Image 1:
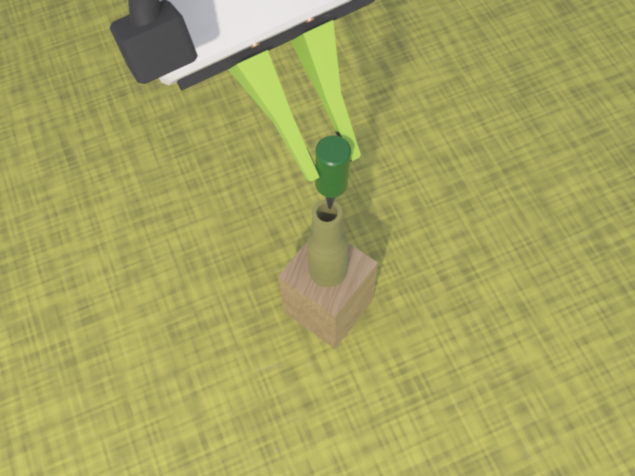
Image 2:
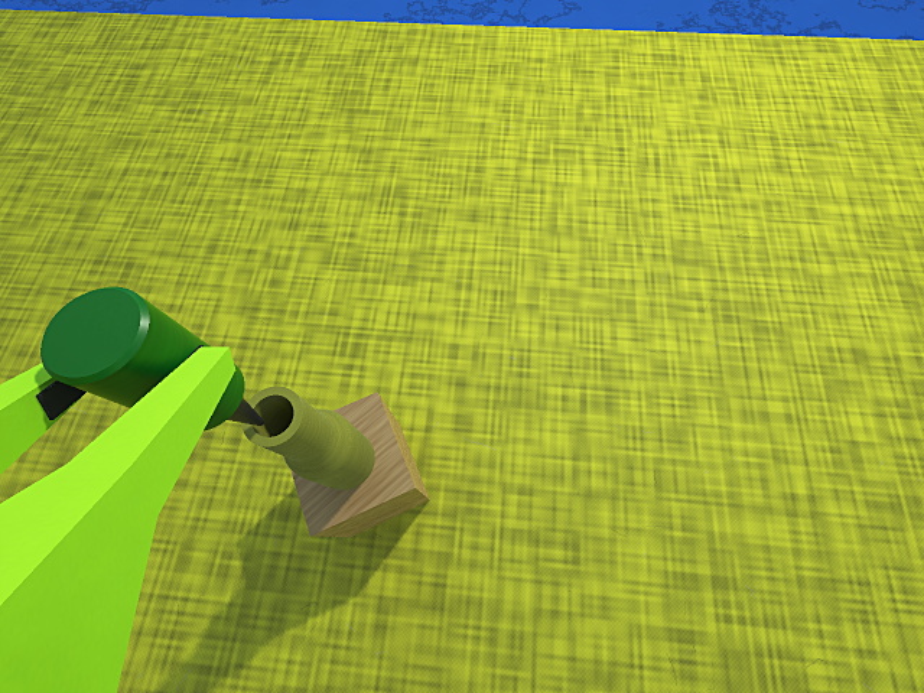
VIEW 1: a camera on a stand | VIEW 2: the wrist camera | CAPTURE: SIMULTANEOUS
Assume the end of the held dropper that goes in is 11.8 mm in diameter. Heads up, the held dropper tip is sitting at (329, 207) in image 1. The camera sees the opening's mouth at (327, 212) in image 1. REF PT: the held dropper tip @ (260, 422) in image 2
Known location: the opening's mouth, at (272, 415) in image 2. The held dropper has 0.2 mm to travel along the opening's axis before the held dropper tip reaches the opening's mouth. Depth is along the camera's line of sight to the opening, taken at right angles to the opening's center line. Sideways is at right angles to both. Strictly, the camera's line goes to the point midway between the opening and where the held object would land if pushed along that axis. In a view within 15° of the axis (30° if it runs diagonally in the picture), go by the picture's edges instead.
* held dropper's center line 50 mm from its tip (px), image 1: (332, 167)
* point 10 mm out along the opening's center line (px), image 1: (326, 205)
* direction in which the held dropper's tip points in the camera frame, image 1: [-0.01, 0.43, 0.90]
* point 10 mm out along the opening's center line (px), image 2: (259, 407)
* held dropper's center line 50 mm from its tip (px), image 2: (161, 369)
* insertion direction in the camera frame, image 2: [0.03, 0.38, 0.92]
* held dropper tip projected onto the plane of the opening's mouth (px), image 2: (260, 422)
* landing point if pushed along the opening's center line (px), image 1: (329, 207)

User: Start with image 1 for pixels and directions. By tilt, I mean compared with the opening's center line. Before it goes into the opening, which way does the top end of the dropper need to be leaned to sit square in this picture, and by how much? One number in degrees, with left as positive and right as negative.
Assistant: 2°

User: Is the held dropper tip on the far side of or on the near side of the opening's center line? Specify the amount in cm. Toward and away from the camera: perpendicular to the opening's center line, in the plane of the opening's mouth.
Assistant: far side, 0.37 cm

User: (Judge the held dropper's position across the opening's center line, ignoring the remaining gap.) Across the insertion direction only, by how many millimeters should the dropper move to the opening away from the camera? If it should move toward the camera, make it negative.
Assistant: -3.7 mm

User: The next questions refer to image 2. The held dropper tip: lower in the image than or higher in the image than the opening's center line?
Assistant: lower

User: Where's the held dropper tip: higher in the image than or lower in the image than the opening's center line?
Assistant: lower

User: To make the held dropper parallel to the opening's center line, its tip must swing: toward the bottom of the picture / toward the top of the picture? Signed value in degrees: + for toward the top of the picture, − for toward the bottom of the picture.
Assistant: 0
